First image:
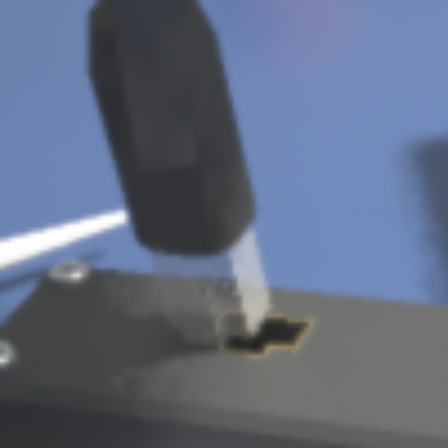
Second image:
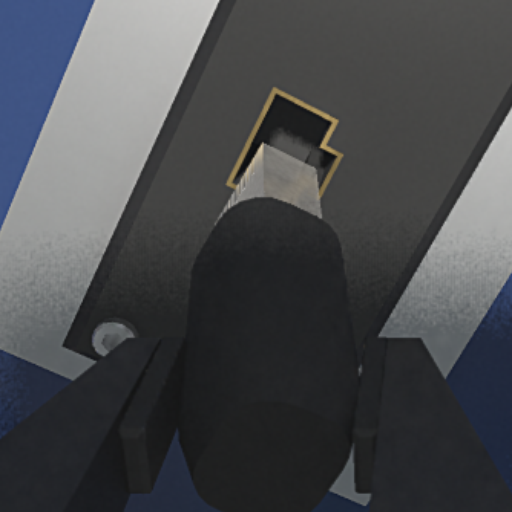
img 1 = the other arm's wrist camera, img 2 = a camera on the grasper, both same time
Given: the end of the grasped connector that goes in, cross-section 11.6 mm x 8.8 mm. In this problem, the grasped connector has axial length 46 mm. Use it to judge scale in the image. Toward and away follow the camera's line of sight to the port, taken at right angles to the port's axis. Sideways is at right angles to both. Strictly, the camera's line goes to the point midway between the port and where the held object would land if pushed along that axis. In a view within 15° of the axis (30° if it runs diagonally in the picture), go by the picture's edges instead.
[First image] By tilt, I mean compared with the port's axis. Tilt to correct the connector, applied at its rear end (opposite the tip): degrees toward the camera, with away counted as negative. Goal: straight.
-9°
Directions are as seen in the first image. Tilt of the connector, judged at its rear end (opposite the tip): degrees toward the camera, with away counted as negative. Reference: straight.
9°
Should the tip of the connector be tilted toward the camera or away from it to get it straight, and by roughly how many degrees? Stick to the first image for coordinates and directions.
Toward the camera, 9°
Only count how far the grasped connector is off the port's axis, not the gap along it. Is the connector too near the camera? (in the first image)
No
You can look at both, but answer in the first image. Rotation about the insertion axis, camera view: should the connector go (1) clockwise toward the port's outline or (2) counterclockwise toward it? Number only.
2
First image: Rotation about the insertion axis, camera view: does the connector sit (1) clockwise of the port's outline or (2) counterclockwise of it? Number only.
1
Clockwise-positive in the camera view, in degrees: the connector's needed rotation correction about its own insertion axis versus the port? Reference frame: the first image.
-3°
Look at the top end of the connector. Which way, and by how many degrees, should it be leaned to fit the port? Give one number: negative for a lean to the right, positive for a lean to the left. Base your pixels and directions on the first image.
-6°
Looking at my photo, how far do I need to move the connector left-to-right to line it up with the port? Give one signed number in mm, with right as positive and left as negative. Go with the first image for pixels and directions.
+4.7 mm
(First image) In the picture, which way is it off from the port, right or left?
left
